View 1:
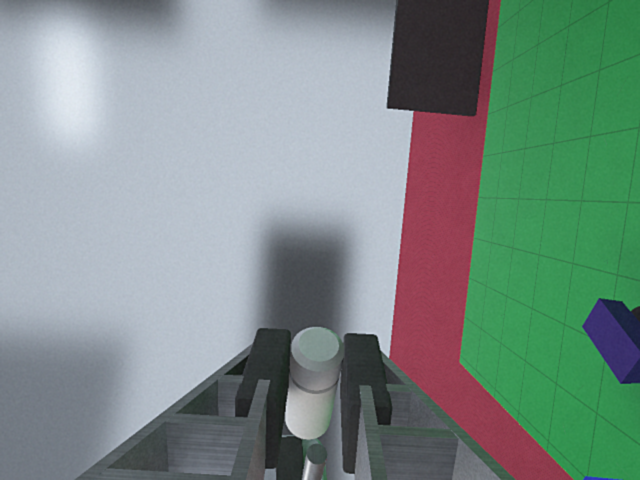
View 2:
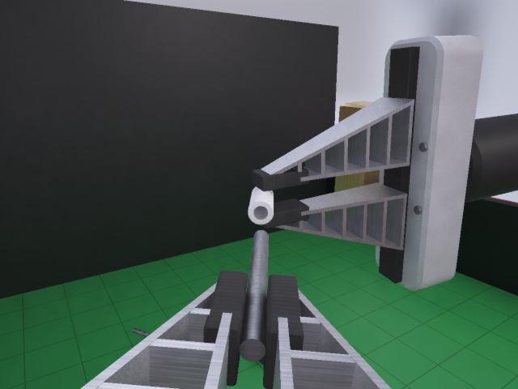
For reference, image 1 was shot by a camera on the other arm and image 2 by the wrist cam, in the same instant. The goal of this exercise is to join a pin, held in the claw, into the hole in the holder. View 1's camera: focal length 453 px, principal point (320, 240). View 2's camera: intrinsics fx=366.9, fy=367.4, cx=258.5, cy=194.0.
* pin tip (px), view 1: (316, 453)
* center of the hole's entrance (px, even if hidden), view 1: (307, 418)
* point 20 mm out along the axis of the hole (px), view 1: (302, 455)
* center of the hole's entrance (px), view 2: (260, 212)
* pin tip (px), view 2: (261, 236)
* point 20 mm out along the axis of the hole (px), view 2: (259, 229)
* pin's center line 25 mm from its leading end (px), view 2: (258, 266)
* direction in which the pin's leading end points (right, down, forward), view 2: [0.03, -0.26, 0.96]
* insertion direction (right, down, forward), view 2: [0.03, -0.26, 0.96]
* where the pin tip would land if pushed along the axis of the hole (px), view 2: (262, 221)
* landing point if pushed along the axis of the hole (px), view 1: (323, 421)

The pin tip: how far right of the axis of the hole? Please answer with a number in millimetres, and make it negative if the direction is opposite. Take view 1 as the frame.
3.9

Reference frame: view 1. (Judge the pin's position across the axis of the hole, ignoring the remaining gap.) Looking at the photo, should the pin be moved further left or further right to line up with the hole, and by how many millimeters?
Further left, 3.9 mm

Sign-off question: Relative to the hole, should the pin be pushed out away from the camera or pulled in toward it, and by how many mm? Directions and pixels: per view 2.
In toward the camera, 3.7 mm

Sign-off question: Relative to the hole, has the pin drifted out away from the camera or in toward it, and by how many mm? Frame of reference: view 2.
Out away from the camera, 3.7 mm

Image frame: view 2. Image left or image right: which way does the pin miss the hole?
Image right

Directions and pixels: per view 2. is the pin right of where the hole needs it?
yes
